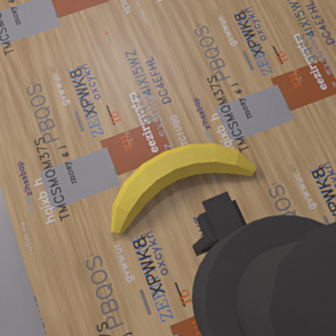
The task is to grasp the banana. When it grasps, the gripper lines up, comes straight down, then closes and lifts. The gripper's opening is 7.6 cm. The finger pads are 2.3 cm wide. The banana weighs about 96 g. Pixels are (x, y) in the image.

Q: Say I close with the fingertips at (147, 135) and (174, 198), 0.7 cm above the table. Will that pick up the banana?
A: Yes.
